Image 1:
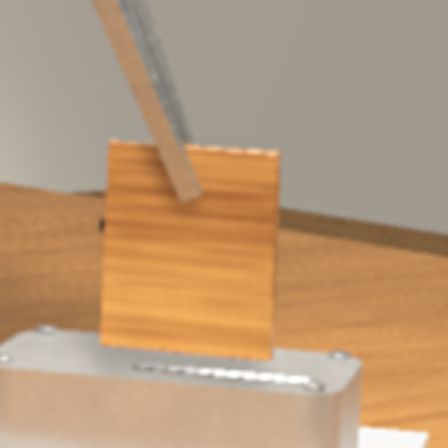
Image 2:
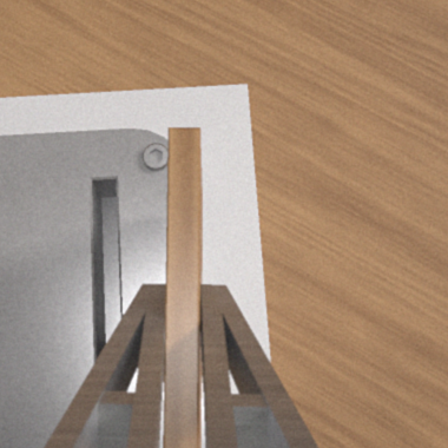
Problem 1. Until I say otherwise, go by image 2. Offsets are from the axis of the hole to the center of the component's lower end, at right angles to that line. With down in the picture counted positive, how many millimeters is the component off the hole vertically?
4 mm
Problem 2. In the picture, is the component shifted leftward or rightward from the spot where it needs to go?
It's shifted rightward.
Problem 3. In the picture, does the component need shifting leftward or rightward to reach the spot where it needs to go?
It needs shifting leftward.
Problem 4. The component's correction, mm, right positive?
-14 mm
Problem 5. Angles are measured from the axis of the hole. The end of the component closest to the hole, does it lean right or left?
It leans right.
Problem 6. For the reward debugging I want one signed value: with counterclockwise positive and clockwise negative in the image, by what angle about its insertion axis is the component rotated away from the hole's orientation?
-4°
